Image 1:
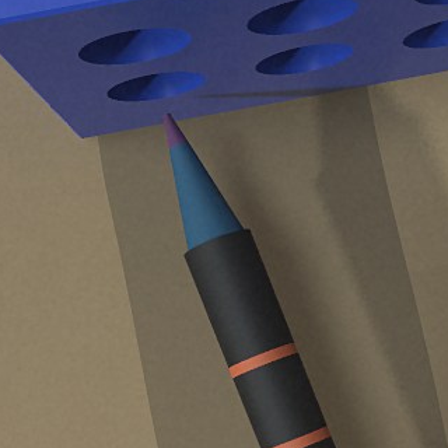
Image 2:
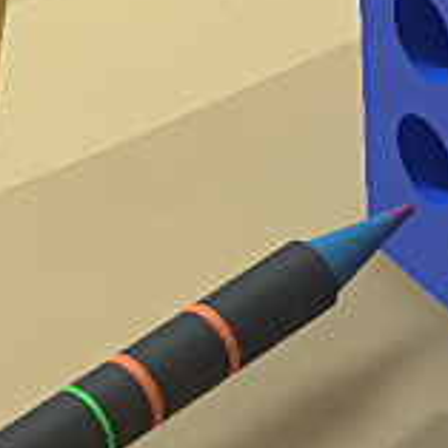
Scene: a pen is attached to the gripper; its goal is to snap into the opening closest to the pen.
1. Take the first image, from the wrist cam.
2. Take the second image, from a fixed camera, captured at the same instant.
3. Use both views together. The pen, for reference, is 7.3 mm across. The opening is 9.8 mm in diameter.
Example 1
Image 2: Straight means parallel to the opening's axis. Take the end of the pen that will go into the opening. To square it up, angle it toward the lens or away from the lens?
Toward the lens
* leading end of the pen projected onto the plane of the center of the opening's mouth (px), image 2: x=427, y=199
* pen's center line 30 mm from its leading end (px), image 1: x=275, y=389
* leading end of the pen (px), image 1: x=166, y=114
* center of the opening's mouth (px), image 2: x=426, y=161
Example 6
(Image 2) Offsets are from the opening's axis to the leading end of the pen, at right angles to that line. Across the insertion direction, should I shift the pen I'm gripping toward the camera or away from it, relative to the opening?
I should shift it toward the camera.
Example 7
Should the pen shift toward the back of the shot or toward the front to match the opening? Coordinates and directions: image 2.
Toward the front
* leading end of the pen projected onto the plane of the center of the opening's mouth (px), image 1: x=163, y=97
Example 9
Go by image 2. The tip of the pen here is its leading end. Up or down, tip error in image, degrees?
Up 7.0°
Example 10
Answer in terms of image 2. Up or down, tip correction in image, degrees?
Down 7.0°
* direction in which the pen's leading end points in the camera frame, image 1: [-0.36, -0.93, -0.08]
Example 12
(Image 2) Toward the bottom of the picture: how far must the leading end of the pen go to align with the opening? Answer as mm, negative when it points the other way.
-3.4
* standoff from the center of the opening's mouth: 1.7 mm
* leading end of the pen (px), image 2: x=412, y=206
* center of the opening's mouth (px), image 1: x=156, y=86
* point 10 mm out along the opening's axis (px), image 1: x=176, y=189
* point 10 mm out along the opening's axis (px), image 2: x=339, y=201
